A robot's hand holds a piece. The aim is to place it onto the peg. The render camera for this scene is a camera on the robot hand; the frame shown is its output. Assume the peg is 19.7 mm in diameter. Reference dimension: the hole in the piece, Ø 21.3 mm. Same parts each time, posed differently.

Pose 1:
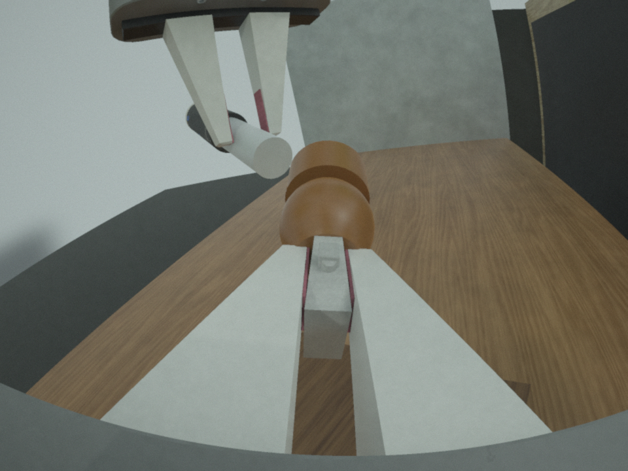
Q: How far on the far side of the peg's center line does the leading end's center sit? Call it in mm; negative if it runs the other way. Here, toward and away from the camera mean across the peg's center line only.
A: 5.5
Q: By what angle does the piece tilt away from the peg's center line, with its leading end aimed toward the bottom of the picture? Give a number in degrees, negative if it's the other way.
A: -29
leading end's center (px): (327,173)

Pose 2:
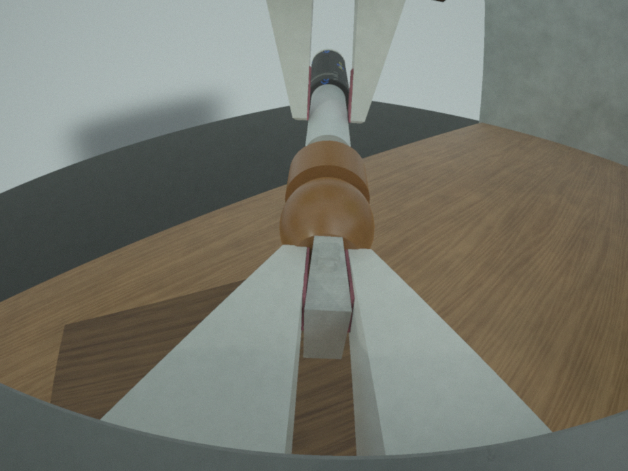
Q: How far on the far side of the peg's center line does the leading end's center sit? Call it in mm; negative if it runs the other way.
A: 0.0
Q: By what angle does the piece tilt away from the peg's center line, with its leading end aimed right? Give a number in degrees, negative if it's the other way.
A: 0
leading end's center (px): (327,173)

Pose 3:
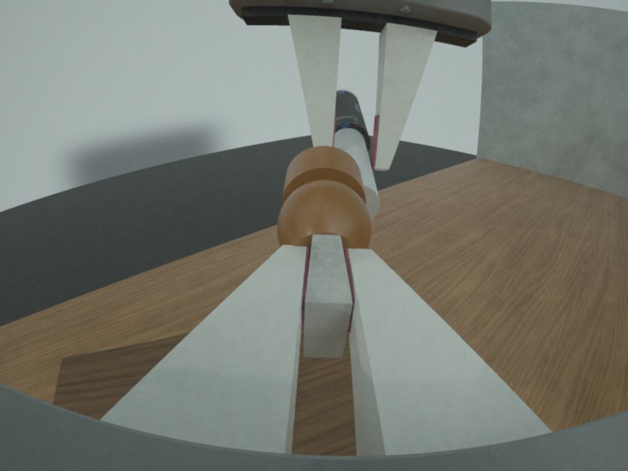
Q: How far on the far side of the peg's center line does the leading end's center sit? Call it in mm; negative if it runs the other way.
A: -13.3
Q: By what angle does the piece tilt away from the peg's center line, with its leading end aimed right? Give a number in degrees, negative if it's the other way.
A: -1
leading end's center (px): (323,179)

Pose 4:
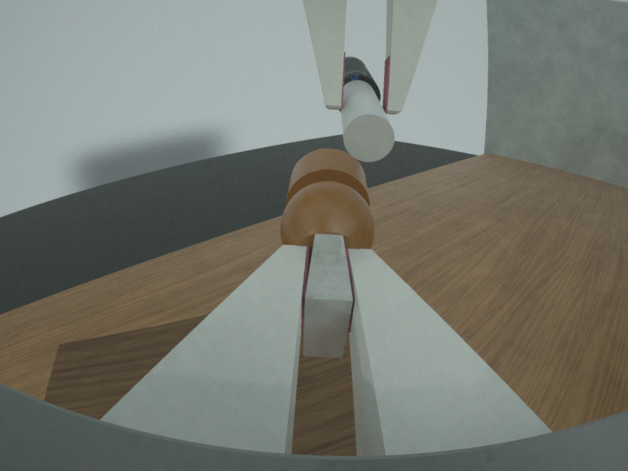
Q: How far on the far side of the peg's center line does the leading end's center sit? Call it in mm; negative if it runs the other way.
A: 14.8
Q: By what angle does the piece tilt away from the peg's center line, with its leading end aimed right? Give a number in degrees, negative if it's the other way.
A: 0
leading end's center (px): (328,182)

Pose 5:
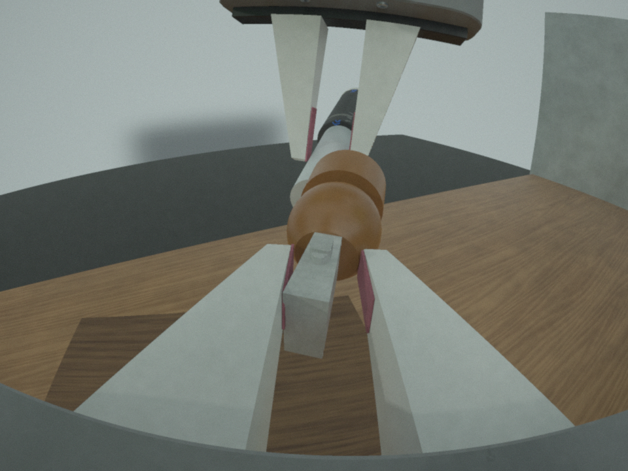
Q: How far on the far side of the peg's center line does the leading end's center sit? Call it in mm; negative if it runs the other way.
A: -14.1
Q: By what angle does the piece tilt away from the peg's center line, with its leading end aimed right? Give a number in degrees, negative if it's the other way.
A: 0
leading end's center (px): (348,183)

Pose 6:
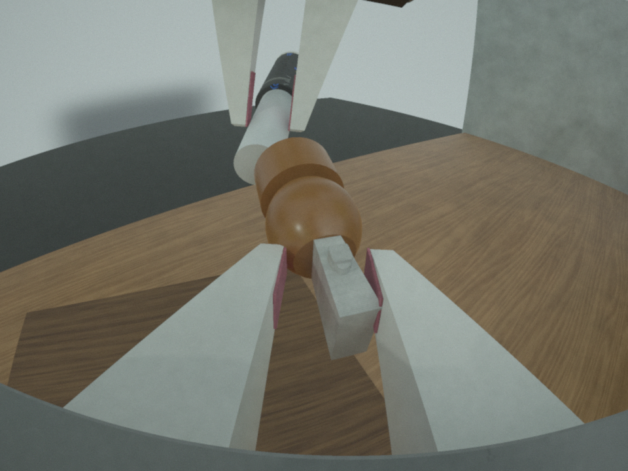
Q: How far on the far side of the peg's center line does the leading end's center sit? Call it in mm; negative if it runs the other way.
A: -6.9
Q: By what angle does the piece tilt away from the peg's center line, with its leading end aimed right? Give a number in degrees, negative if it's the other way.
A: -17
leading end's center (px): (292,170)
